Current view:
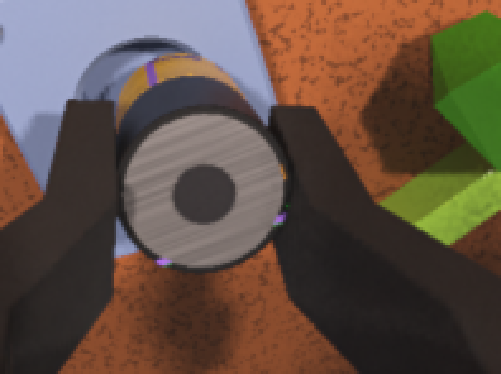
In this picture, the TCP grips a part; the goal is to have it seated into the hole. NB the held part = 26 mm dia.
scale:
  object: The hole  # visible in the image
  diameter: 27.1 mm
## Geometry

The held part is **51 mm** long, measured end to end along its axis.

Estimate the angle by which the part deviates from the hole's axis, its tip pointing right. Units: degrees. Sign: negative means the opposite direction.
0.4
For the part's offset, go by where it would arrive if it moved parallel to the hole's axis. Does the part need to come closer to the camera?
Yes.
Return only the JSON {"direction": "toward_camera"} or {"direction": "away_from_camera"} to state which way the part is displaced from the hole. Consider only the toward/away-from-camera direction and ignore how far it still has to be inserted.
{"direction": "away_from_camera"}
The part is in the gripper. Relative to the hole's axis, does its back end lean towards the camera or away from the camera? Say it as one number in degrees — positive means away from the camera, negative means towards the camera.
-19.5
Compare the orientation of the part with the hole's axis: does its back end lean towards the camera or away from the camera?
Towards
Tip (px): [179, 115]
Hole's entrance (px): [147, 103]
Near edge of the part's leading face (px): [163, 55]
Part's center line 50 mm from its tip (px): [204, 193]
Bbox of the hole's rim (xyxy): [82, 45, 210, 156]
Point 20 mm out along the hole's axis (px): [160, 157]
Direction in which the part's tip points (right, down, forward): [0.02, -0.22, 0.98]
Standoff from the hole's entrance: 5 mm
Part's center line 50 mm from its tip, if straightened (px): [229, 284]
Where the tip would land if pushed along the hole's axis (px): [175, 102]
